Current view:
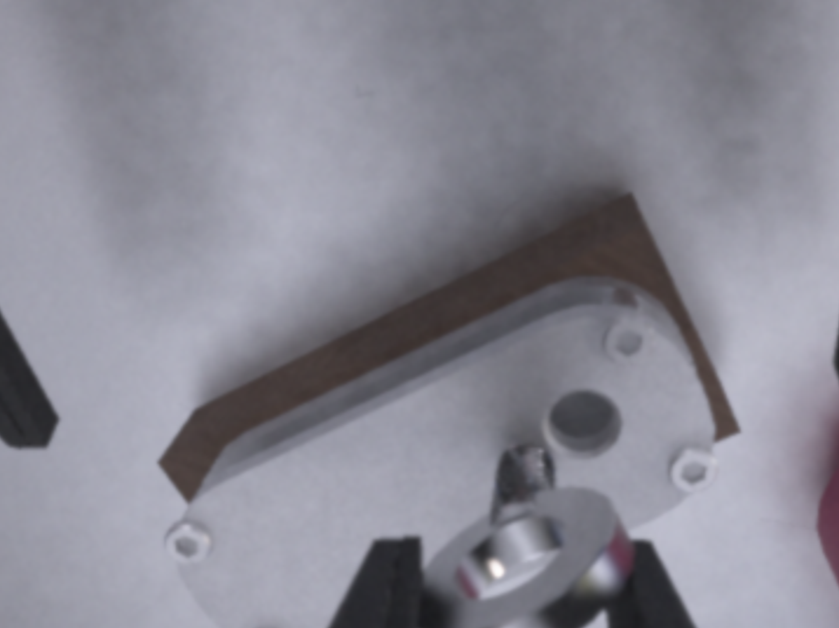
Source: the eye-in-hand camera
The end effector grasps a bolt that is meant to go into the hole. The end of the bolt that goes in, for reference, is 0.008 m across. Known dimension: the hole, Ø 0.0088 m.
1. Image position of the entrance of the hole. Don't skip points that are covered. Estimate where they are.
[582, 424]

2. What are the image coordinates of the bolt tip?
[526, 468]

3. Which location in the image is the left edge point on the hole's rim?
[548, 425]

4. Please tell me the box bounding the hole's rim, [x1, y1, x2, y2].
[548, 393, 616, 454]

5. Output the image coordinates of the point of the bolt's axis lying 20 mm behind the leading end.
[520, 549]

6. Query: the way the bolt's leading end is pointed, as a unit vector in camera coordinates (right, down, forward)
[0.06, -0.41, 0.91]

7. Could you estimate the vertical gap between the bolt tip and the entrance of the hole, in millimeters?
2.8

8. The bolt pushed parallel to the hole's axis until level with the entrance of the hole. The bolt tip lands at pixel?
[526, 458]

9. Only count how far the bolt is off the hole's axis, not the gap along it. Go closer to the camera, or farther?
Closer.

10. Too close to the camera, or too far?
Too far.

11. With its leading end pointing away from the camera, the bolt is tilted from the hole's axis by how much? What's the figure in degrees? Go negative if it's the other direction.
1

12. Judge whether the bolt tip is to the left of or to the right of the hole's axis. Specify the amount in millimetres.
7.5 mm left

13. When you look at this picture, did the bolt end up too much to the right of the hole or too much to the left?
left

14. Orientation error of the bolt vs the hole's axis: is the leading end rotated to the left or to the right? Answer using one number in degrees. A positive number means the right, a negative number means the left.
1

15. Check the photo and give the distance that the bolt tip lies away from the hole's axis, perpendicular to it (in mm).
8.8
